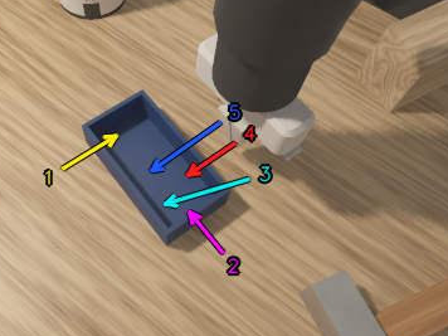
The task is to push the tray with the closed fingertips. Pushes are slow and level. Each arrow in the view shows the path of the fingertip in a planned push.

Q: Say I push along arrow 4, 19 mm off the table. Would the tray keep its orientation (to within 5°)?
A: No.
